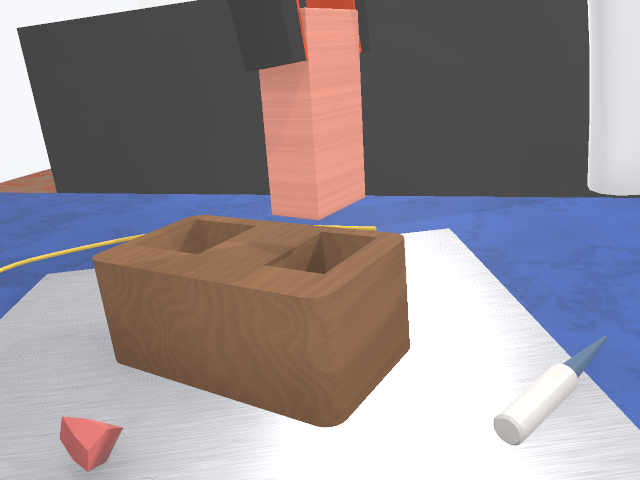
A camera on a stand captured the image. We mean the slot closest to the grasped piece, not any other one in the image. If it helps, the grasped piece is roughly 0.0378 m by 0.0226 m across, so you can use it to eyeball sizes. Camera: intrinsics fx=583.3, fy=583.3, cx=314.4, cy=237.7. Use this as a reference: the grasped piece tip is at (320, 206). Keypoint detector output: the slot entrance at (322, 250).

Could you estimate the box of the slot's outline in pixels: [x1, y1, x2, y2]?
[263, 231, 377, 274]
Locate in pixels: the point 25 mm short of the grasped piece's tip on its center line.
(316, 147)
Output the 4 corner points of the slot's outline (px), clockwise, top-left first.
(263, 265), (321, 231), (377, 237), (324, 274)
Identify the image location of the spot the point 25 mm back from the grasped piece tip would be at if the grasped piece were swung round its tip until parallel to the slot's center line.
(314, 147)
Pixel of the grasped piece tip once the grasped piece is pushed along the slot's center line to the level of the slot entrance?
(324, 247)
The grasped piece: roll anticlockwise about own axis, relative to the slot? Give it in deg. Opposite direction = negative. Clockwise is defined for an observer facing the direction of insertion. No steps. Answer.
0
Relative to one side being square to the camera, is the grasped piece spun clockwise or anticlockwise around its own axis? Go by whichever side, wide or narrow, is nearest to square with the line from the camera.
clockwise
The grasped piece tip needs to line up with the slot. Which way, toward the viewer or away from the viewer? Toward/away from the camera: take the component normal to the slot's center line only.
toward
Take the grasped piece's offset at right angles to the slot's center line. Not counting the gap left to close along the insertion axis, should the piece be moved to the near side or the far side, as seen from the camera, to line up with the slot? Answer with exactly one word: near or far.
near
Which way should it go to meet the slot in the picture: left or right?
Left
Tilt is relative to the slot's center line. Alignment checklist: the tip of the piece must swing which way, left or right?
right
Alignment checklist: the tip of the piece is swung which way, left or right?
left
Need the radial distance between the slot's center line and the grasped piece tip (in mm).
4.6
